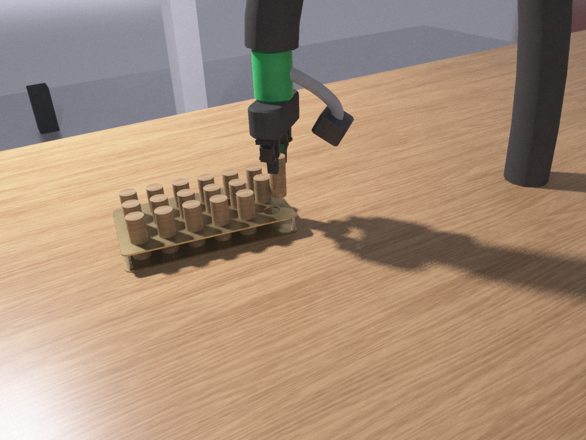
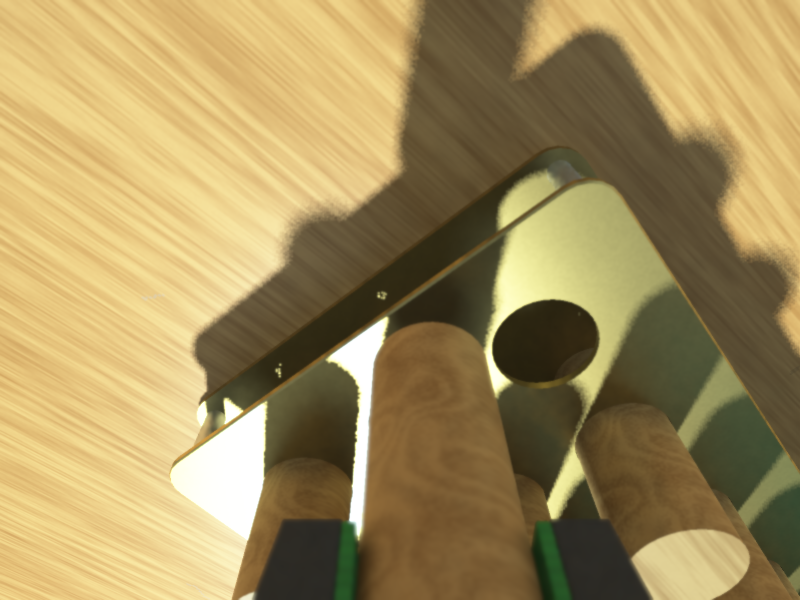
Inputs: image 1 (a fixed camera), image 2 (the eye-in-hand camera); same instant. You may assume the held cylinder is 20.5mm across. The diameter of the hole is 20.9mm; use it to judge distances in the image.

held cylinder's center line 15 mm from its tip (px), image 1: (277, 183)
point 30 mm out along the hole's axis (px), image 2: (589, 460)
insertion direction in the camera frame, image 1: [0.04, 0.87, 0.49]
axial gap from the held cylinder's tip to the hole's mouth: 10 mm
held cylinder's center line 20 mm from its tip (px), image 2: (436, 453)
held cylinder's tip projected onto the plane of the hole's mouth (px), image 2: (427, 339)
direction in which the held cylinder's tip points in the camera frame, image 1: [0.03, 0.87, 0.49]
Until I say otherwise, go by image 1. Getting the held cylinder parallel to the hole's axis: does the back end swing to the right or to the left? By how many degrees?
0°
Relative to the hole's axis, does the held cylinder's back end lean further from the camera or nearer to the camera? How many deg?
0°
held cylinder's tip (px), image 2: (430, 371)
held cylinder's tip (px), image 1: (278, 194)
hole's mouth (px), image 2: (545, 345)
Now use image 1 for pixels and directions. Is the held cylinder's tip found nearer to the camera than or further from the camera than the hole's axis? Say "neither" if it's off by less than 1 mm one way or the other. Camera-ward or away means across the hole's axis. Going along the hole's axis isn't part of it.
further
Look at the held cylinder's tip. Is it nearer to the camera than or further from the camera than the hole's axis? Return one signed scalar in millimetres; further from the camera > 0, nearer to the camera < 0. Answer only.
21
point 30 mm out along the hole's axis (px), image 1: (270, 188)
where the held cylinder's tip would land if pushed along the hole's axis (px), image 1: (278, 201)
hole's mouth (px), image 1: (271, 210)
